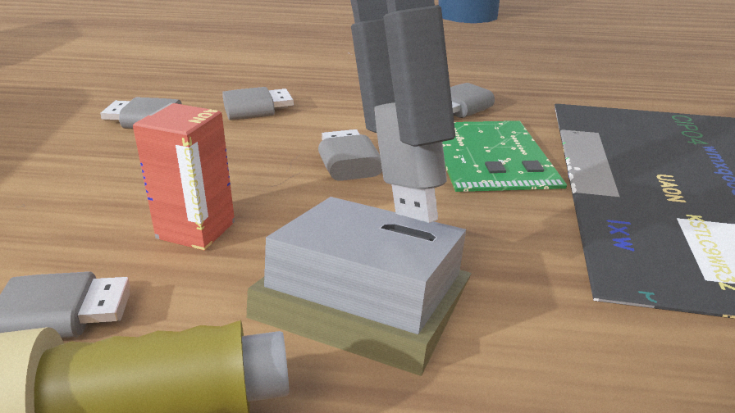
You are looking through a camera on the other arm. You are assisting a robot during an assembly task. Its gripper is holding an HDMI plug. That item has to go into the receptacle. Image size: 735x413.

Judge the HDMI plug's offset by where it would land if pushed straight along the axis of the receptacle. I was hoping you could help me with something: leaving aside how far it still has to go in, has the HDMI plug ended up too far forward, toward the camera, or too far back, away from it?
forward
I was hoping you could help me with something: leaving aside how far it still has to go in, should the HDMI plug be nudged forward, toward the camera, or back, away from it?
back
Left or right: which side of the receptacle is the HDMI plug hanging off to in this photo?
right
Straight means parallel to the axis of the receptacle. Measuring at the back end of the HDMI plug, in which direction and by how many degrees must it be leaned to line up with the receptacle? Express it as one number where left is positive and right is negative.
-14°
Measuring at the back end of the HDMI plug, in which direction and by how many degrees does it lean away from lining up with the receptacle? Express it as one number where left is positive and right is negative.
+14°
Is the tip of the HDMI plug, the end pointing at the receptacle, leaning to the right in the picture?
Yes
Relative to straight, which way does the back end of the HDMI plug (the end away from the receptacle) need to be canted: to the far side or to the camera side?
Camera side
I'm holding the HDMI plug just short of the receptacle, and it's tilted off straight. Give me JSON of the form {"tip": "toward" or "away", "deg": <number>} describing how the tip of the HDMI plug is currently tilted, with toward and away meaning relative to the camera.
{"tip": "toward", "deg": 4}
